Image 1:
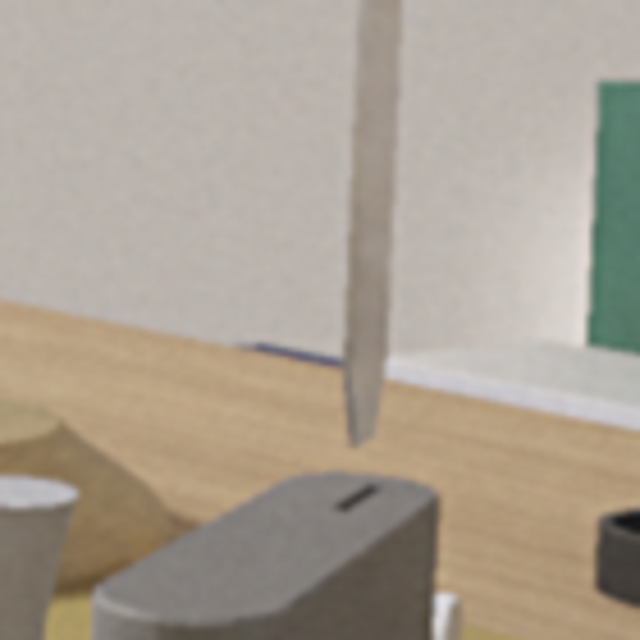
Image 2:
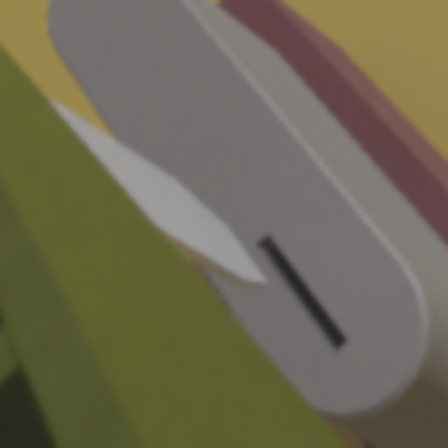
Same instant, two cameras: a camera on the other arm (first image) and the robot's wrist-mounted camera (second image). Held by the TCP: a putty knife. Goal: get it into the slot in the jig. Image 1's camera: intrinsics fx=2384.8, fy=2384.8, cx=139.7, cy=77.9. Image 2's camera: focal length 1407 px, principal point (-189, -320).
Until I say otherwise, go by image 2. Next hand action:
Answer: Move the putty knife 0.3 cm to the near side. Then guide it straight in.
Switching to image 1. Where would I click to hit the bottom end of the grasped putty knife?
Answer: (362, 443)
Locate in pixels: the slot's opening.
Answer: (357, 497)
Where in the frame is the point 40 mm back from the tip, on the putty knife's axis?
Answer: (378, 72)
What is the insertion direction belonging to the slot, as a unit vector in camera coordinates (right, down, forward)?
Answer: [-0.04, 1.00, 0.04]
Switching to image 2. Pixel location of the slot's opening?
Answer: (300, 290)
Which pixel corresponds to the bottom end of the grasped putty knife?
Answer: (245, 256)
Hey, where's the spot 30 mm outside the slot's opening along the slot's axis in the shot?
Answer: (137, 190)
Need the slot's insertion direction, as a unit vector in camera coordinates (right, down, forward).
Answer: [0.69, 0.53, 0.49]
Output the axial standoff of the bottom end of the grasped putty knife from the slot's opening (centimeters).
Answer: 0.7 cm
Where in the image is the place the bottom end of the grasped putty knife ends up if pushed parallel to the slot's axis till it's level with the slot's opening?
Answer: (278, 277)
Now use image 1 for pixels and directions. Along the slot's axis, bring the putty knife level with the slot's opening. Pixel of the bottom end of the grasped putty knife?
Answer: (359, 503)
